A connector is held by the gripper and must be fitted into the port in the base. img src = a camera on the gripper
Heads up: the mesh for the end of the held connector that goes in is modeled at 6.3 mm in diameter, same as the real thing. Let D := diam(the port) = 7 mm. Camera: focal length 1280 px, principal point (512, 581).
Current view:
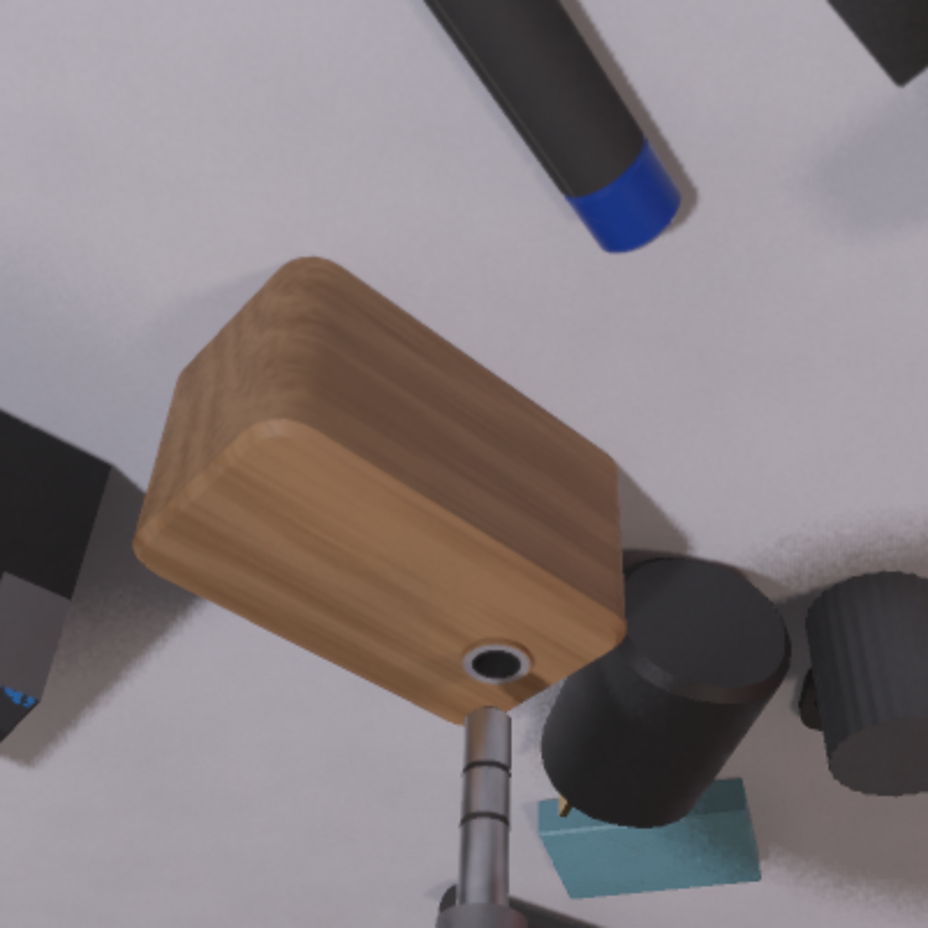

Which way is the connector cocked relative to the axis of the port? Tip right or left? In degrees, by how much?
0 degrees
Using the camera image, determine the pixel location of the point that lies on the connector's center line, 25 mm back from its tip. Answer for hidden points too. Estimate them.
(482, 885)
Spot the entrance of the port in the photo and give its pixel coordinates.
(496, 664)
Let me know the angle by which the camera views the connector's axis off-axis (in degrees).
56 degrees
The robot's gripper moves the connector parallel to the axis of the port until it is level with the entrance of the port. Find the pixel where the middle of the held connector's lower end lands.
(490, 663)
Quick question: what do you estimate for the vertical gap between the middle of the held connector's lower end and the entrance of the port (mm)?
8.6 mm
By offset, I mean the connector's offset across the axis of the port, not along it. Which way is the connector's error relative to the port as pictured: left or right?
Left
